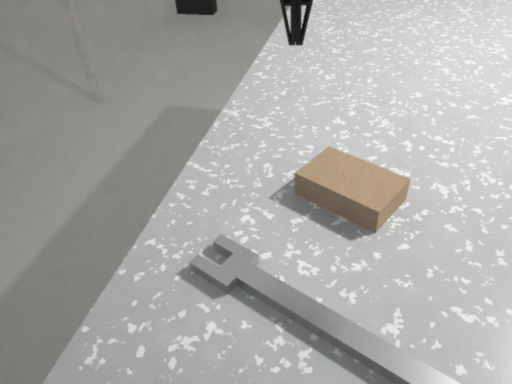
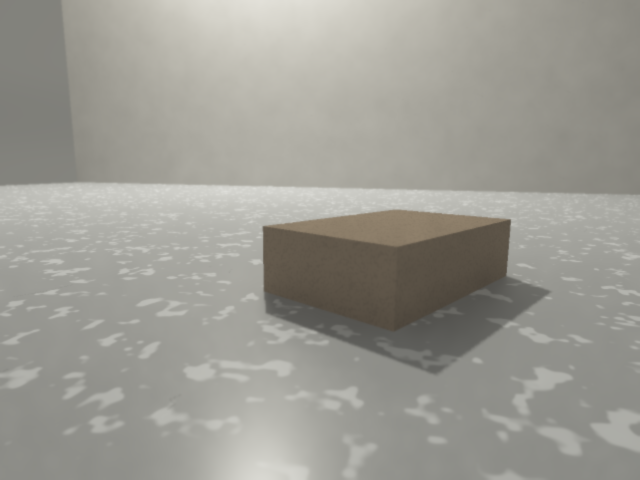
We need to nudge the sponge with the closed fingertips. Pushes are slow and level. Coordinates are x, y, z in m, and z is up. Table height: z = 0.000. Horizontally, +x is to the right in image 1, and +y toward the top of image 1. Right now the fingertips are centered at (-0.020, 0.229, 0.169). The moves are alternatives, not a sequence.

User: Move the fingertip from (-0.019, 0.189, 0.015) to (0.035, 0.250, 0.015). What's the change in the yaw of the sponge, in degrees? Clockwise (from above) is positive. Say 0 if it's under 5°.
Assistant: 23

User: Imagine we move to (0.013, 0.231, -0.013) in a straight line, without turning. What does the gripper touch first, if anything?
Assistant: The sponge

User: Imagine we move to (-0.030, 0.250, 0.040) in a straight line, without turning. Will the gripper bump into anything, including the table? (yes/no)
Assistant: no

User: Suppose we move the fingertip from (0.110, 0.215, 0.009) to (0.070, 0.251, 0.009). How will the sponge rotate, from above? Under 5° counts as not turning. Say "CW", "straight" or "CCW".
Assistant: CCW

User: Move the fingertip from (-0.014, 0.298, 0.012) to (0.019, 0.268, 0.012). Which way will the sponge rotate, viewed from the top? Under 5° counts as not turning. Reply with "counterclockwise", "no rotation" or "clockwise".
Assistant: no rotation

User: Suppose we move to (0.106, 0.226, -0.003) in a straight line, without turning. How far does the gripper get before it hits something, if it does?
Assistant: About 0.177 m

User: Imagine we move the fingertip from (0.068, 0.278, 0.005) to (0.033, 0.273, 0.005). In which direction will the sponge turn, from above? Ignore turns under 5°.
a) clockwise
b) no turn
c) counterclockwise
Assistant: c

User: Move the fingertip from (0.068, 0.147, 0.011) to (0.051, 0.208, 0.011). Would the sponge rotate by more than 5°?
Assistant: No

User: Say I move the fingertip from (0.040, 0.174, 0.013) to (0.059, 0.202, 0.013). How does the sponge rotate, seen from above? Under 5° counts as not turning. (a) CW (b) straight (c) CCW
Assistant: c
